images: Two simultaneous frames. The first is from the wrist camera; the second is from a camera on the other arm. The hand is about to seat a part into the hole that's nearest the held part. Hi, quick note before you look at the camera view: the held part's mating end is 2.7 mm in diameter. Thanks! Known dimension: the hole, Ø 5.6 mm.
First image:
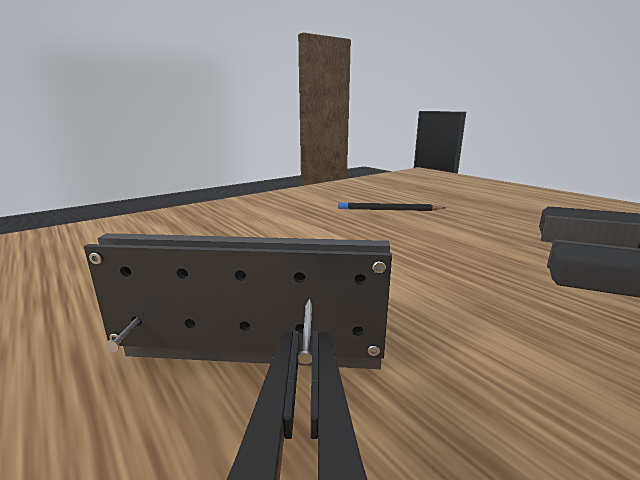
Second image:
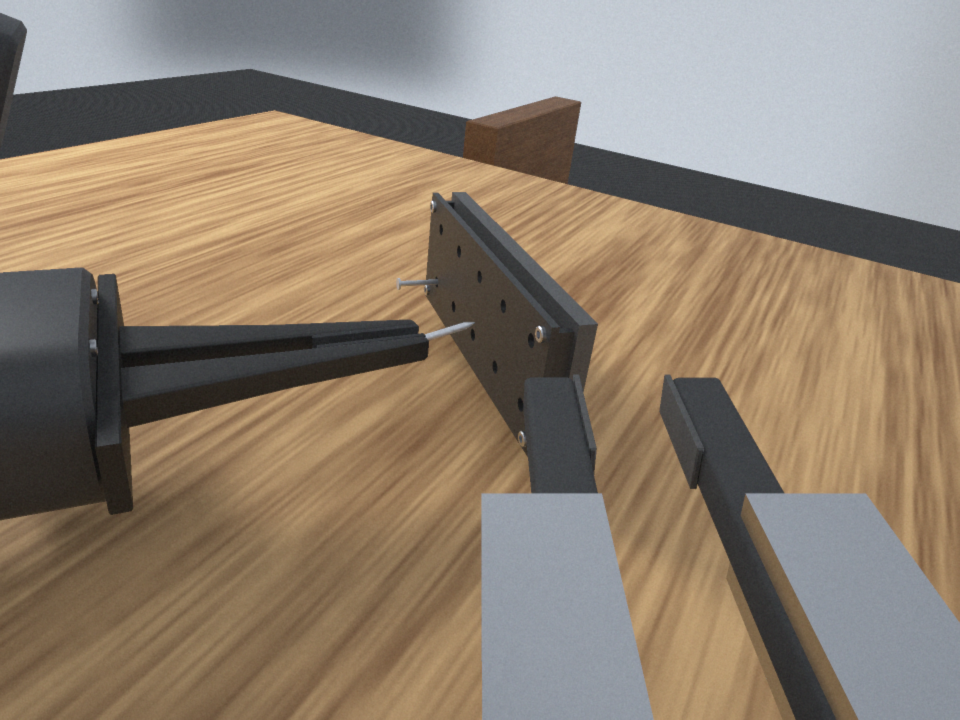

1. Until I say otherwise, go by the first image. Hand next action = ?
Swing the part's rear end 5° to the left and 12° nearer to the camera, pivoting on its tip. Move the part 6.5 mm to the left and 1.9 mm nearer to the camera. Then slide it straight in.
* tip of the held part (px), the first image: [309, 299]
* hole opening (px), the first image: [299, 277]
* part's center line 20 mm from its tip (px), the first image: [306, 335]
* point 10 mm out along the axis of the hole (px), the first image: [296, 288]
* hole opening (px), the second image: [503, 306]
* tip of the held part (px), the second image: [474, 322]
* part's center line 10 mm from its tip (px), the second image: [450, 330]
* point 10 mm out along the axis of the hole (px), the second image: [479, 307]
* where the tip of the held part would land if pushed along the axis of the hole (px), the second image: [507, 320]
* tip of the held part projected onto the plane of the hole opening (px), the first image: [312, 284]
